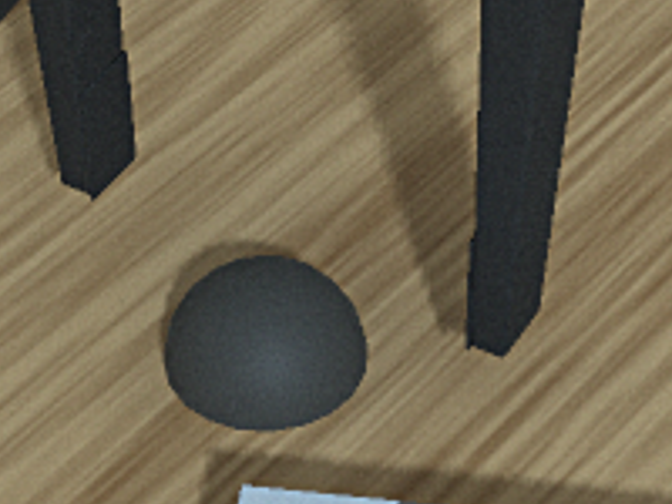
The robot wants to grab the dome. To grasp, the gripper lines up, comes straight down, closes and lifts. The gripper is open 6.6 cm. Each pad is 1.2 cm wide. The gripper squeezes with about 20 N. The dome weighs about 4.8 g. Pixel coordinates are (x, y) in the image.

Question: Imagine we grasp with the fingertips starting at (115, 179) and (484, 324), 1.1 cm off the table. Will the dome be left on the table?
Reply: Yes.
